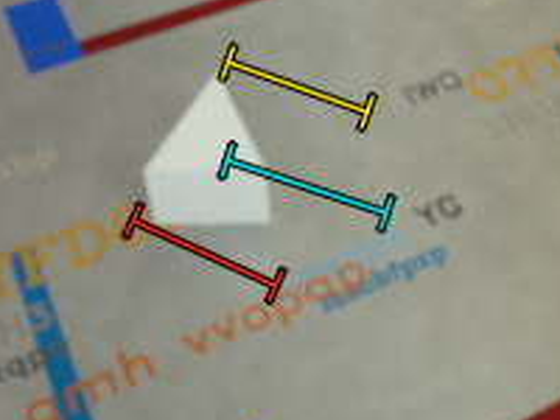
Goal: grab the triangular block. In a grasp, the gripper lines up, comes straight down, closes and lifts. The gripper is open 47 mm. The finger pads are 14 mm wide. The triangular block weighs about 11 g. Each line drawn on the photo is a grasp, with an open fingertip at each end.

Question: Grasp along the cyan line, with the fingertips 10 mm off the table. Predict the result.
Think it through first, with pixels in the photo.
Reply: Open fingertips: (227, 160) and (386, 213)
Way in: a finger hits the triangular block at (208, 148).
Answer: A finger hits the triangular block on the way in.
